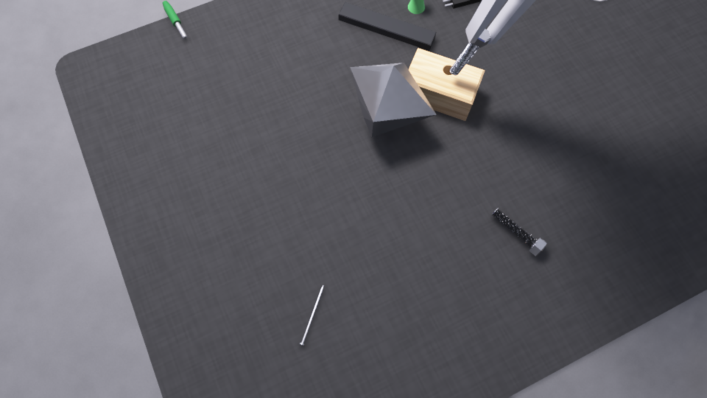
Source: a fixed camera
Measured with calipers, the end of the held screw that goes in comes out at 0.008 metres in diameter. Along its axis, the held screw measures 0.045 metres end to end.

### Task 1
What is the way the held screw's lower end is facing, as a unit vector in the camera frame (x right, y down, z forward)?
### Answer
[-0.28, 0.39, 0.88]

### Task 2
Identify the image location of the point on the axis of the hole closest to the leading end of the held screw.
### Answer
(451, 62)

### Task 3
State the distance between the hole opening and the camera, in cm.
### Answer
44.6 cm

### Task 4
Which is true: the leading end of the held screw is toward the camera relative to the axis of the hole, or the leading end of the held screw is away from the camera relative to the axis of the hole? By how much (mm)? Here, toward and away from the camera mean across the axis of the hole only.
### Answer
Toward, 7.9 mm

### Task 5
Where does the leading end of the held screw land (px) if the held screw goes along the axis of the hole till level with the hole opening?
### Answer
(451, 79)

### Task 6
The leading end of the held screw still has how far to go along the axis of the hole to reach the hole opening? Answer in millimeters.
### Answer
10.7 mm

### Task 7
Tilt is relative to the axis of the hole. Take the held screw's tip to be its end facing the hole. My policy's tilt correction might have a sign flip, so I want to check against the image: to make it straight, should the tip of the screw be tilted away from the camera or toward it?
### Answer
The tip should be tilted away from the camera.

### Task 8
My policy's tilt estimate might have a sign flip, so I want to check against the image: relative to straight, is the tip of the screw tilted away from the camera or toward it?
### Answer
The tip is tilted toward the camera.

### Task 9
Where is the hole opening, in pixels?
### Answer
(448, 69)

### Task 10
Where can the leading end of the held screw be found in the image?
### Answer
(454, 71)

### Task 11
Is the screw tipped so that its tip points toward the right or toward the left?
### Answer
Its tip points toward the left.

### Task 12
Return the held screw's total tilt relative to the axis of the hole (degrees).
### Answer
17 deg
